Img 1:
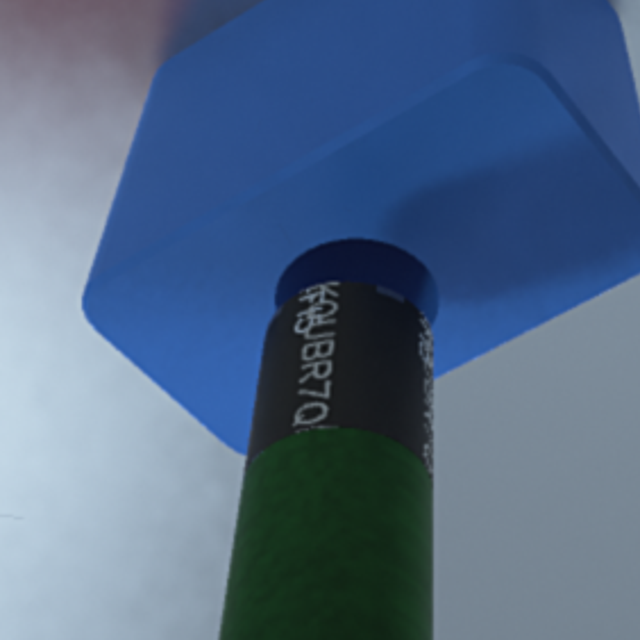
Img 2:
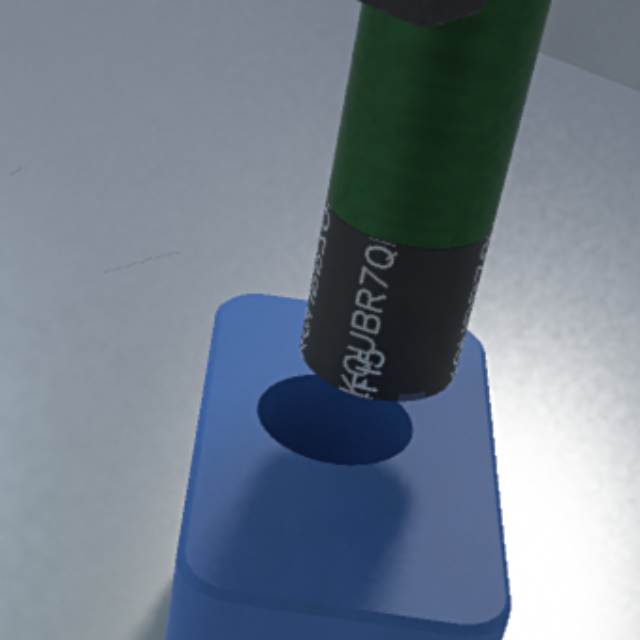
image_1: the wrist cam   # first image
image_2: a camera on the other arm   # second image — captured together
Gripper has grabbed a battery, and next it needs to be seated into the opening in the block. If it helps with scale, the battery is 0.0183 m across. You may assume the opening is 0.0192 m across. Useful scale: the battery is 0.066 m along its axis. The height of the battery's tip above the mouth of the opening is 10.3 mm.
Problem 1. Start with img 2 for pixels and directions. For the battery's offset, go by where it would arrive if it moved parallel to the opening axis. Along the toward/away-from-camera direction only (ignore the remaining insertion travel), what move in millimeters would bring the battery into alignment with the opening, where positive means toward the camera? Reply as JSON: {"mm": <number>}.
{"mm": -1.7}
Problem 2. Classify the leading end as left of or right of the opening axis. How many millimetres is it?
3.5 mm right
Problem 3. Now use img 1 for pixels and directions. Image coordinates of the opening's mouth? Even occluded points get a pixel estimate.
(357, 301)
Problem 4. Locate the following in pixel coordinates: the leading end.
(349, 342)
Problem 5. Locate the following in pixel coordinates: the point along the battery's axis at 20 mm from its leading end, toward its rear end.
(337, 497)
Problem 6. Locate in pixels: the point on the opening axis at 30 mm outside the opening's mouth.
(341, 521)
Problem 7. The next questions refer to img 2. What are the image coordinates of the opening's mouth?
(335, 418)
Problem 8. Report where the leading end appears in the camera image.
(377, 359)
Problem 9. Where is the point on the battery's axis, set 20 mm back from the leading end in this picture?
(411, 203)
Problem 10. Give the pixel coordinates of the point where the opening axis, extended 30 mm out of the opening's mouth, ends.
(380, 194)
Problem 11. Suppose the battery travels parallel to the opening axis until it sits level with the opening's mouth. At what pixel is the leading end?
(361, 431)
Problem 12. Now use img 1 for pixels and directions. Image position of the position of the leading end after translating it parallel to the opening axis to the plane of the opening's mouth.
(354, 276)
